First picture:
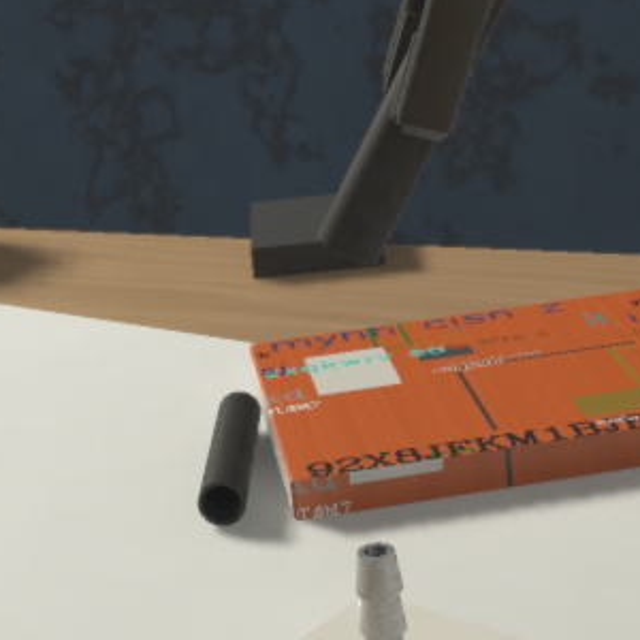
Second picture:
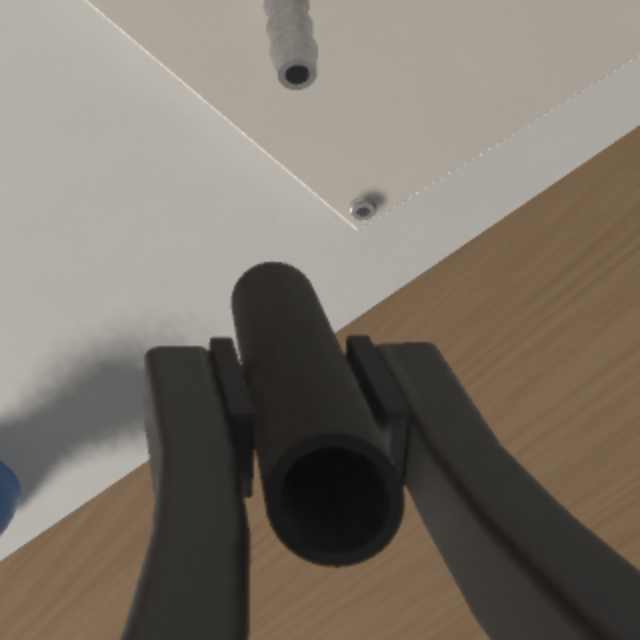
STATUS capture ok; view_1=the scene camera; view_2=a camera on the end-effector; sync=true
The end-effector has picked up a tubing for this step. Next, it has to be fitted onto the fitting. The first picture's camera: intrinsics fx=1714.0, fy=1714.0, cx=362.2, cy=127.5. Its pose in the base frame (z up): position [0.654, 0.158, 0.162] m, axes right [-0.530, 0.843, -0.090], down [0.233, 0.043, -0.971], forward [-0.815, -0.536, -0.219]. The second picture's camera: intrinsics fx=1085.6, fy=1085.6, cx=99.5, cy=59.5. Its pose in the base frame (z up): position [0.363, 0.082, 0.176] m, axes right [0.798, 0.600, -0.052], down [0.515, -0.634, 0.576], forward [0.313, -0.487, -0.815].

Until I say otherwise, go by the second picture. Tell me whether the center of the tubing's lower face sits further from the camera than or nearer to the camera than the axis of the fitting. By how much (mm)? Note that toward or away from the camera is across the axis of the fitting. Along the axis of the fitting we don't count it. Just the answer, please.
nearer, 2 mm
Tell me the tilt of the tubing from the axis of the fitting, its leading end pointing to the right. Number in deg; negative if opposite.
-4
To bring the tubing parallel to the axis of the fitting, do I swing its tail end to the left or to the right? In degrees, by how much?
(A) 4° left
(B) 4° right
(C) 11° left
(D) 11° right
A
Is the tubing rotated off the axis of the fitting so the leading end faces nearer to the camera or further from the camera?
further
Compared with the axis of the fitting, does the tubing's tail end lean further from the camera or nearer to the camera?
nearer
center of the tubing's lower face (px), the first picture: (345, 250)
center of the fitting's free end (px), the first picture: (375, 551)
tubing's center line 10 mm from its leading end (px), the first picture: (373, 194)
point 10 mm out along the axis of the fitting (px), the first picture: (370, 493)
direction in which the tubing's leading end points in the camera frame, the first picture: [-0.44, 0.89, 0.13]
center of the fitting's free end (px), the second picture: (297, 74)
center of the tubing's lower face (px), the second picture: (273, 302)
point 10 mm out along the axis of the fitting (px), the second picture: (303, 113)
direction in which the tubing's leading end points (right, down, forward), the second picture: [0.07, -0.06, 1.00]
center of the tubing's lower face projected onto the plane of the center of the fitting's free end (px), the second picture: (249, 72)
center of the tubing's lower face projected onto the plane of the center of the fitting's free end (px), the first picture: (372, 530)
